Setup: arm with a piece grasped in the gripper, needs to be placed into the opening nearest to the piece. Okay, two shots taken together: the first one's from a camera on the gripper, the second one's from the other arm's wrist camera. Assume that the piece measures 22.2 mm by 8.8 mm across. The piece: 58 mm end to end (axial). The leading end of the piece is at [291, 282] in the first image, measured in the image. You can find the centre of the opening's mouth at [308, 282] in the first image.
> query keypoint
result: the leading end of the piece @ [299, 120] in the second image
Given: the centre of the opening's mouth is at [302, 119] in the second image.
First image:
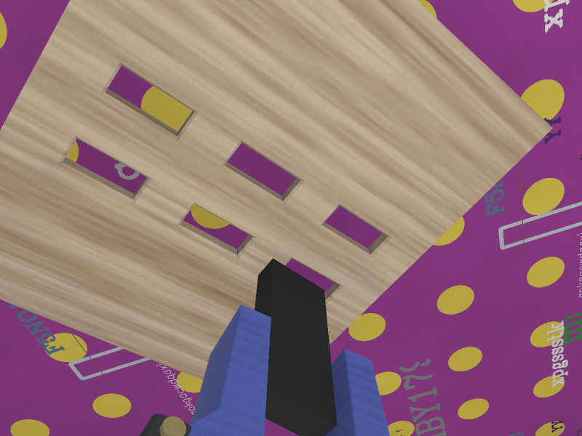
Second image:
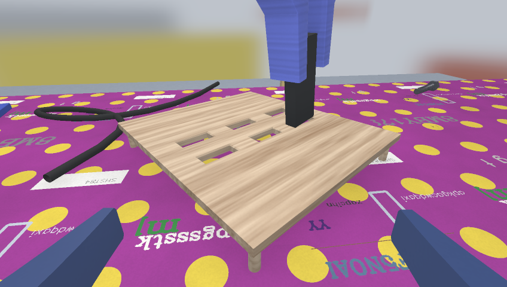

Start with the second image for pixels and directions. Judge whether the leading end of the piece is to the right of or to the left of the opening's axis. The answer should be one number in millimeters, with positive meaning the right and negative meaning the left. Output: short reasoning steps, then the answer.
Tip at [299, 120], opening at [302, 119]
Gap along the axis ≈ 1.8 mm
Pushed straight in, it lands at [299, 122]
Its miss has a component of 2.1 px to the left
Scale that way ≈ 1.35 px/mm
Offset = 2.1 / 1.35 = 1.6 mm
Final answer: -1.6
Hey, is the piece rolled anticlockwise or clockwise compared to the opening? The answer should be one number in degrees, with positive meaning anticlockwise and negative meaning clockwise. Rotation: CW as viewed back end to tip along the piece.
1
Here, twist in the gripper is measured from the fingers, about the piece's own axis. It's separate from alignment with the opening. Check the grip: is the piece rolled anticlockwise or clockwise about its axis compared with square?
clockwise
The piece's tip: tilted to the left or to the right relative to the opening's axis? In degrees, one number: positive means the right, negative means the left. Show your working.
Tip at [299, 120]
20 mm back along its center line: [300, 94]
If it were straight, that would be at [302, 93]
The difference has a component of 2.0 px to the left
At about 1.45 px/mm, that's 2.0 / 1.45 = 1.4 mm
Its back end leans asin(1.4 / 20) = 4° that way, so its tip points to the right
Final answer: 4
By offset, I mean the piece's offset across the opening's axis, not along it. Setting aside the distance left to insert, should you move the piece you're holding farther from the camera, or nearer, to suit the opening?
Farther
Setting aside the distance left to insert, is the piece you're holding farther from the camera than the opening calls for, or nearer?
Nearer
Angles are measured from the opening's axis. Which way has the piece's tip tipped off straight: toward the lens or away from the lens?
Away from the lens, by 7°.
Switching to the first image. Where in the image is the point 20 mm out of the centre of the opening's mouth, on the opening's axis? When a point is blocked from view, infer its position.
[318, 321]
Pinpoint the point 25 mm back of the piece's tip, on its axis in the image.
[291, 330]
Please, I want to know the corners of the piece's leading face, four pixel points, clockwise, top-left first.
[273, 258], [324, 290], [308, 306], [258, 275]
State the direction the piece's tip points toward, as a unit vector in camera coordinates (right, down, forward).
[0.00, -0.47, 0.88]
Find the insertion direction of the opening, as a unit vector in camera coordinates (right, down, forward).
[-0.12, -0.53, 0.84]
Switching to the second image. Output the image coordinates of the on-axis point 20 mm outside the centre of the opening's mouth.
[304, 93]
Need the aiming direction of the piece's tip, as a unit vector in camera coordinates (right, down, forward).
[0.10, 0.83, 0.55]
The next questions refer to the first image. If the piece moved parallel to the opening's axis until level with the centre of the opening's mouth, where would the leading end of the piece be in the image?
[290, 279]
